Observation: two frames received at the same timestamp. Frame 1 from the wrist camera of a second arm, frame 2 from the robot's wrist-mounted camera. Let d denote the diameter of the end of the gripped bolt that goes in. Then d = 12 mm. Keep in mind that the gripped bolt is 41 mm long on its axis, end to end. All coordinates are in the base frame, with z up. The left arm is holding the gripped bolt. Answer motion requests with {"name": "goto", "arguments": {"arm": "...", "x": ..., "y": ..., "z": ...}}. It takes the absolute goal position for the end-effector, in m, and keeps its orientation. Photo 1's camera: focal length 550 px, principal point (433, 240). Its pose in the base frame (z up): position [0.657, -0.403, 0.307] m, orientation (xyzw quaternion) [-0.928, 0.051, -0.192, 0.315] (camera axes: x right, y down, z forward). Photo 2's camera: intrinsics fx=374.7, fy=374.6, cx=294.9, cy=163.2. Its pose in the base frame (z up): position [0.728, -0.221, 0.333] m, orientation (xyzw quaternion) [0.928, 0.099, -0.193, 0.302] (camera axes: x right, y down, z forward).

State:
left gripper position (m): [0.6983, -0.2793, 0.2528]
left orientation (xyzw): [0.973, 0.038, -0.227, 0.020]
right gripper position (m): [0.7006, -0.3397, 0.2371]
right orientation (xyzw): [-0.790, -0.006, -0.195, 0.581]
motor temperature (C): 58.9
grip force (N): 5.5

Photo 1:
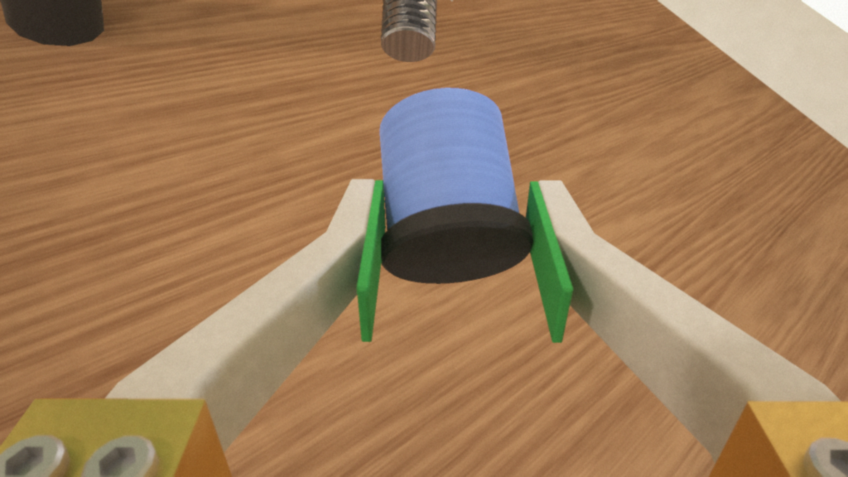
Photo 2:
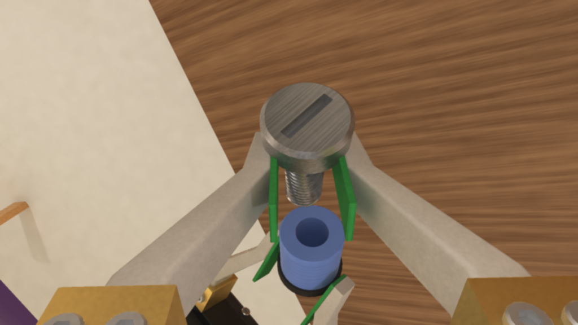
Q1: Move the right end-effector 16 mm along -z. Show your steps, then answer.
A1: Now at [0.7006, -0.3397, 0.2371]
Move by [0.0000, 0.0000, -0.0160]
x: 0.7006 + 0.0000 = 0.7006
y: -0.3397 + 0.0000 = -0.3397
z: 0.2371 - 0.0160 = 0.2211
=> {"name": "goto", "arguments": {"arm": "right", "x": 0.7006, "y": -0.3397, "z": 0.2211}}
